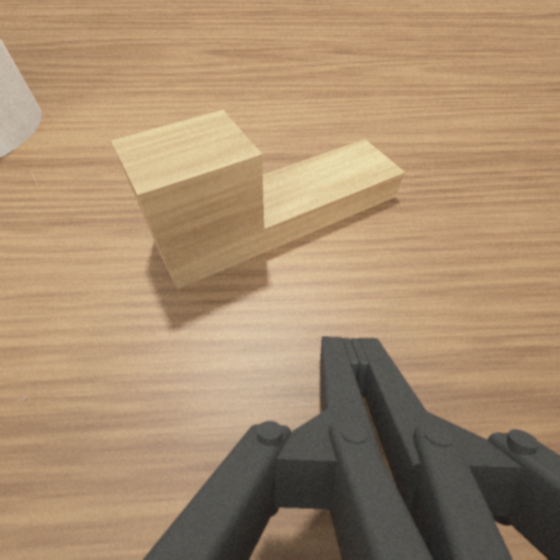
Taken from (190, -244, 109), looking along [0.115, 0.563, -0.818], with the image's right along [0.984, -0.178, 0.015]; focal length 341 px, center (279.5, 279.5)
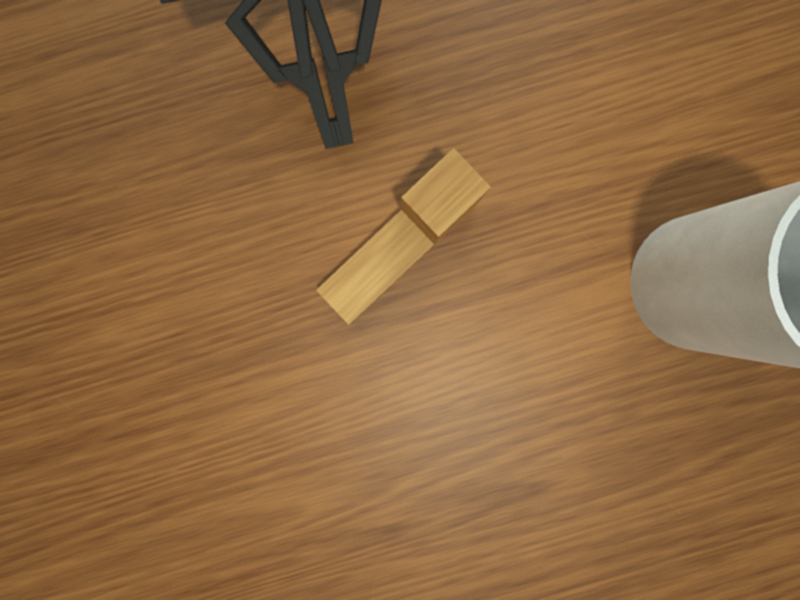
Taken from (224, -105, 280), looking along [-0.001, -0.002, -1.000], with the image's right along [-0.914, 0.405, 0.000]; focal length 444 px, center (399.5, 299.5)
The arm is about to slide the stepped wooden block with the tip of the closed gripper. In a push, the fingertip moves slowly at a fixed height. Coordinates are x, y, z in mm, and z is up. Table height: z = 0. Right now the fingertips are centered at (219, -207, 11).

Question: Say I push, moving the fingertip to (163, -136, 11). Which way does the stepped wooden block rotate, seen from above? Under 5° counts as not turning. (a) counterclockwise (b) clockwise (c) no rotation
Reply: b

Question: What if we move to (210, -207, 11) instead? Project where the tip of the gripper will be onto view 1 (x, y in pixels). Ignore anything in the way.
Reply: (319, 358)

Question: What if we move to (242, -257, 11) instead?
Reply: (504, 533)

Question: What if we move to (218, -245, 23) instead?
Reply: (403, 492)

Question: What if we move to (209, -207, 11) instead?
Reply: (314, 359)

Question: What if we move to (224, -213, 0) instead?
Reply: (360, 380)

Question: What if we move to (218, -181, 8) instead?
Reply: (322, 289)

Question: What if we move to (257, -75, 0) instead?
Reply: (341, 131)
